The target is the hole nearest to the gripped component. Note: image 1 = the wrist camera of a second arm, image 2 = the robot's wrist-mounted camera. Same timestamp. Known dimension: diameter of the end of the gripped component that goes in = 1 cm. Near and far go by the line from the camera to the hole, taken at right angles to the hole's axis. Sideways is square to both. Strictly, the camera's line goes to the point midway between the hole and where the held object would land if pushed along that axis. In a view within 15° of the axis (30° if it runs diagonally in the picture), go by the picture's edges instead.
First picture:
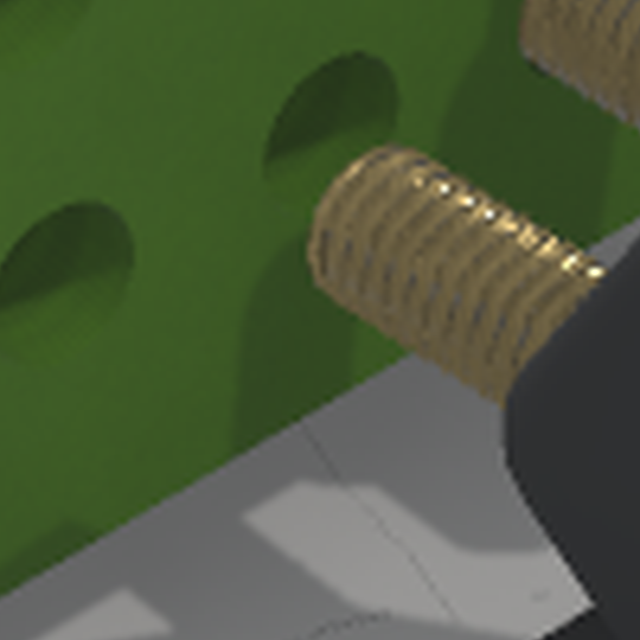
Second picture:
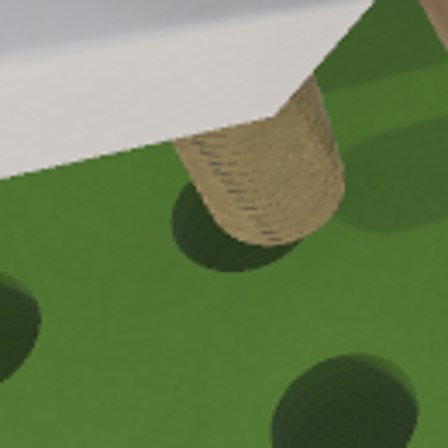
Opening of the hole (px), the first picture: [331, 136]
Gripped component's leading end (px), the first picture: [366, 220]
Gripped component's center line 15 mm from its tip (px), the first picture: [543, 331]
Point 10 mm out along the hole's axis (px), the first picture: [444, 214]
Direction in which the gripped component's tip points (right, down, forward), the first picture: [-0.66, -0.54, 0.52]
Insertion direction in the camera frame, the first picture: [-0.65, -0.58, 0.50]
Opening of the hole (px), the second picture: [245, 211]
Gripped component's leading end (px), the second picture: [280, 190]
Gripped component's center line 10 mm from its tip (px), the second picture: [259, 143]
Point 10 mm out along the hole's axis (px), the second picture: [229, 165]
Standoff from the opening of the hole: 0.0047 m
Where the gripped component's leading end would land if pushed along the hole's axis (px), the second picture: [286, 211]
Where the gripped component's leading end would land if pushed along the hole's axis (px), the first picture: [314, 183]
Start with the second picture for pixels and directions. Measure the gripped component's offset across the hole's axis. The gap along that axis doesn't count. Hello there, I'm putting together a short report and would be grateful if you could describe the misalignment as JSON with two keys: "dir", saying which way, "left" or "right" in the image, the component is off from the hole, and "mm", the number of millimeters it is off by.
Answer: {"dir": "right", "mm": 2.8}
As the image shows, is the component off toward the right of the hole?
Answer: Yes
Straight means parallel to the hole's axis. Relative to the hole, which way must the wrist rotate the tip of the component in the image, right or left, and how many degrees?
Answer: Left, 3 degrees
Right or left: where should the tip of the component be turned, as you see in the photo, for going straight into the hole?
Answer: left
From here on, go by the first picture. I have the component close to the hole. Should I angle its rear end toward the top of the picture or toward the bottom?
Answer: Bottom
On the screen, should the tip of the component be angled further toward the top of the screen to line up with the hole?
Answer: Yes
